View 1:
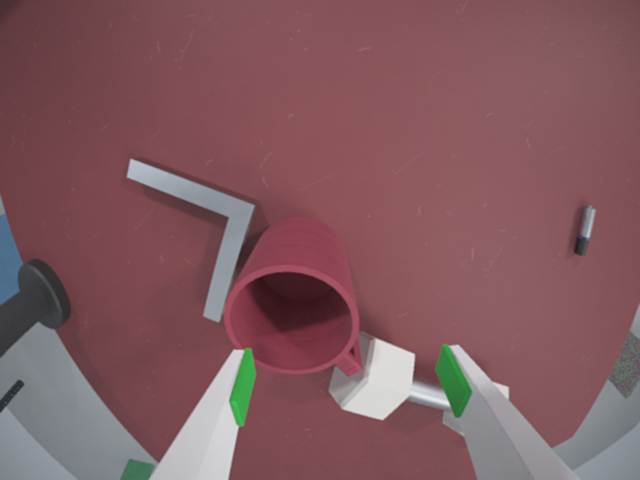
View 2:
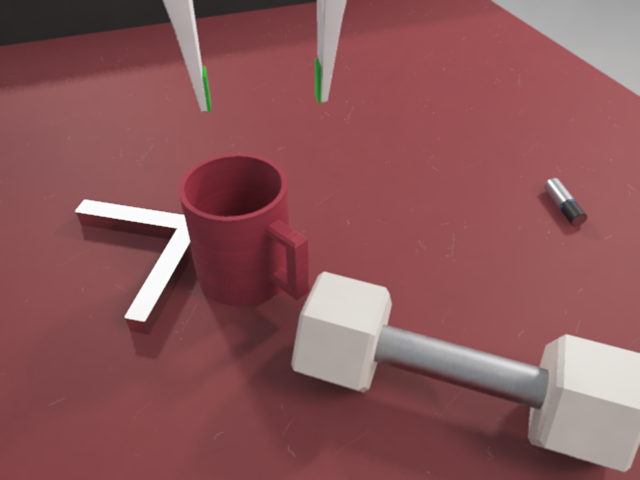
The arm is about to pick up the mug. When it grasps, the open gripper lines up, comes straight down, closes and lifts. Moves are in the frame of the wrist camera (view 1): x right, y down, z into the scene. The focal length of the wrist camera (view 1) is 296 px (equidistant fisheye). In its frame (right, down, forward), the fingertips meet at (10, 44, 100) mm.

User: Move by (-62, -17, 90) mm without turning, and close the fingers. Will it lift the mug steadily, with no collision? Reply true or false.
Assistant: true

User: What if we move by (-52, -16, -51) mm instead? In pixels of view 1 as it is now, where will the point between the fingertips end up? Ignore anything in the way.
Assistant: (124, 375)

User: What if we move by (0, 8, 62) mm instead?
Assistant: (337, 332)

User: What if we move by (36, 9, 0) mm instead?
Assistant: (438, 376)

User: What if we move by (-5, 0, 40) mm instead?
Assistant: (330, 331)
